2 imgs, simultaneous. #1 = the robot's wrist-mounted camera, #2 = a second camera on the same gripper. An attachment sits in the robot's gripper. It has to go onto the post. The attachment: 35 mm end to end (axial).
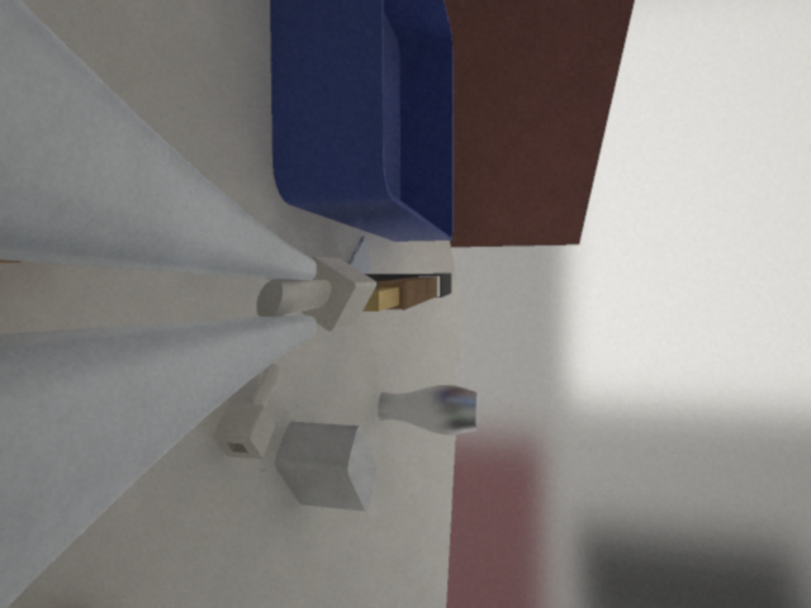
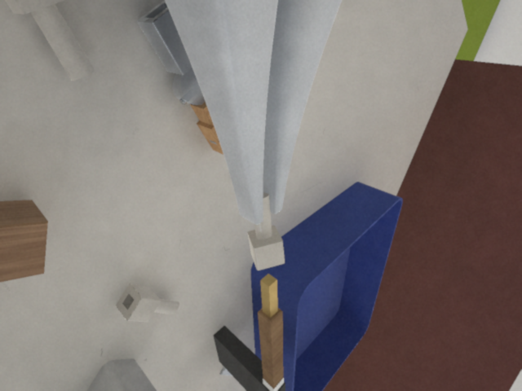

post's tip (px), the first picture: (369, 301)
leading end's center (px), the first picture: (345, 291)
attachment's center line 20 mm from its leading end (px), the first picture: (307, 295)
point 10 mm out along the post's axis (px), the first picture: (358, 304)
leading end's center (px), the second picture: (267, 258)
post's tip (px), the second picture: (268, 279)
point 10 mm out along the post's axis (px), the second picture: (268, 265)
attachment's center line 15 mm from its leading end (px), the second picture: (264, 233)
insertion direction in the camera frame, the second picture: [0.04, 0.82, 0.56]
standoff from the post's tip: 10 mm
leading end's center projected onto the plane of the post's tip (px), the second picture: (268, 272)
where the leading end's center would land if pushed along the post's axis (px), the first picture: (357, 289)

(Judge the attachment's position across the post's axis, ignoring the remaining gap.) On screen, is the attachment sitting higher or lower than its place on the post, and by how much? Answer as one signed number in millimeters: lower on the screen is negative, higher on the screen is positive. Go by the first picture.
+4 mm

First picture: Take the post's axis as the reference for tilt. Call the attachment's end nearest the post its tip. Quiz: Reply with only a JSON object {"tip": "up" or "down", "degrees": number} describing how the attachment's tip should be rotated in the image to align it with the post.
{"tip": "up", "degrees": 1.7}

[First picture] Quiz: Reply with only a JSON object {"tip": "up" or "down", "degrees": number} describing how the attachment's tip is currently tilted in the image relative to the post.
{"tip": "down", "degrees": 1.7}

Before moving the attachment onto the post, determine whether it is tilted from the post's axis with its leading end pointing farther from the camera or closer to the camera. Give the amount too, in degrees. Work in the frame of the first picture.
6.0° closer

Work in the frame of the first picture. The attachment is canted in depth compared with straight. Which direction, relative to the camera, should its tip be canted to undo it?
Away from the camera

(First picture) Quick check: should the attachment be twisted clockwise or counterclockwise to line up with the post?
counterclockwise

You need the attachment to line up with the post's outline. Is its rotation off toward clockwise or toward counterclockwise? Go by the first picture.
It's off toward clockwise.

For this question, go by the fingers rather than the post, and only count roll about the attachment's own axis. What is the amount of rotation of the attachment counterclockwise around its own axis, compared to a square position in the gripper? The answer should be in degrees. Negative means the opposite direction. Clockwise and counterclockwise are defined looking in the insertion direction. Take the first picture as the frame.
-31.3

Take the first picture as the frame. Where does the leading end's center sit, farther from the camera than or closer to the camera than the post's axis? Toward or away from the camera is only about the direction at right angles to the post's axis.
farther

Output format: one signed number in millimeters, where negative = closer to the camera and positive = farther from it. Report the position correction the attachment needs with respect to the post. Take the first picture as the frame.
-3
